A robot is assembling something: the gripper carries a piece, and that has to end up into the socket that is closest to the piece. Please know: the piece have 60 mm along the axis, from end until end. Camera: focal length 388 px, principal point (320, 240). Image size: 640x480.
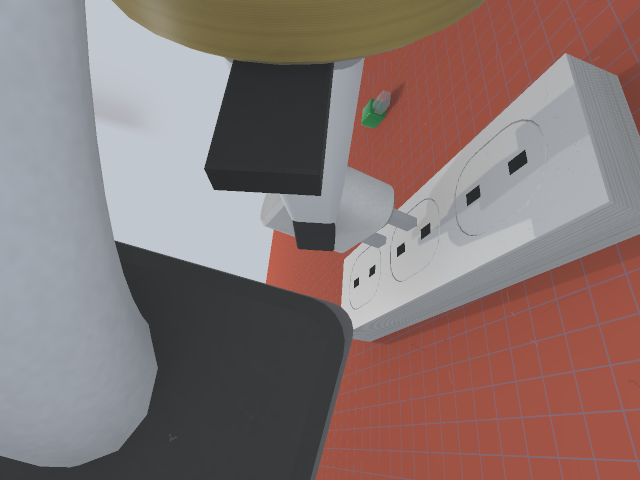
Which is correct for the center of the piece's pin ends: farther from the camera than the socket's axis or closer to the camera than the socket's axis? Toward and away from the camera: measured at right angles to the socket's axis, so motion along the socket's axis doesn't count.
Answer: closer
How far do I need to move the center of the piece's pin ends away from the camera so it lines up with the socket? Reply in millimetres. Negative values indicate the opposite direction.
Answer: +2.1
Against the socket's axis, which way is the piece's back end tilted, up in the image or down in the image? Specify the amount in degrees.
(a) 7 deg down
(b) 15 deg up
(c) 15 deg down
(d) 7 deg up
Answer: d
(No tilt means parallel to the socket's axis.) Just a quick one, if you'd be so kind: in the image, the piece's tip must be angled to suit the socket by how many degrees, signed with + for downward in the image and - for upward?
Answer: -7°
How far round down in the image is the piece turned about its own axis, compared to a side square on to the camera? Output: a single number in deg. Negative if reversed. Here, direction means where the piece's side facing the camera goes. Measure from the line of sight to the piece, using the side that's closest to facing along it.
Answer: -35
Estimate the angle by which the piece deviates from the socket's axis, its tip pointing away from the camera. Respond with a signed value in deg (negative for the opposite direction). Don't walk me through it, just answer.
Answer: +6
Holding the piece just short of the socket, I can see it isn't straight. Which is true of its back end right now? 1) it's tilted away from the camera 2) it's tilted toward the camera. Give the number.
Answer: 2
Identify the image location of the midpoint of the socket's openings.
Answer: (412, 240)
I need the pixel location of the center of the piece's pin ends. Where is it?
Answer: (397, 234)
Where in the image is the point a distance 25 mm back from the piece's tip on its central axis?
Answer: (351, 216)
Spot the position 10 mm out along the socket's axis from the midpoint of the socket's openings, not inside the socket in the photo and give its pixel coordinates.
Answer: (393, 236)
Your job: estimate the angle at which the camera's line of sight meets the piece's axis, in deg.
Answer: 58 deg
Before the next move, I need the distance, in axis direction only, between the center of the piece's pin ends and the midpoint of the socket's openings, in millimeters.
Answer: 9.6 mm
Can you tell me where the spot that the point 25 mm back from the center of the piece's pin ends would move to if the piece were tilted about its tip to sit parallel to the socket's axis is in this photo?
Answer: (347, 221)
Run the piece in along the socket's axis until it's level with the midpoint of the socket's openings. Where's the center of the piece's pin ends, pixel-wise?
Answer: (415, 238)
